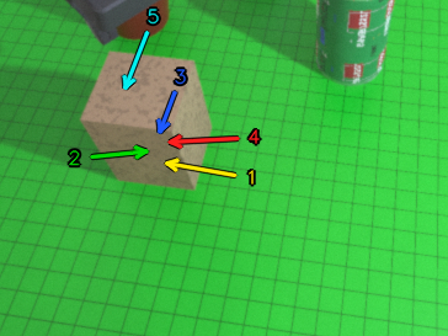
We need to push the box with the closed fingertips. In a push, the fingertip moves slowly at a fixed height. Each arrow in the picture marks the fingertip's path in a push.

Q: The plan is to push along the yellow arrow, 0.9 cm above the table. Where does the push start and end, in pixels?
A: From (234, 175) to (167, 163)

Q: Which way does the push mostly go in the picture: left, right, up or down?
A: left

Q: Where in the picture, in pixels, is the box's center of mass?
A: (154, 123)

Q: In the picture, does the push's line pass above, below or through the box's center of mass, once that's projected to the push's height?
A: Below it

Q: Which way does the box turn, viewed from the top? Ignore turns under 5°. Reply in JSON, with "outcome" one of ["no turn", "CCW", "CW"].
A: {"outcome": "CW"}
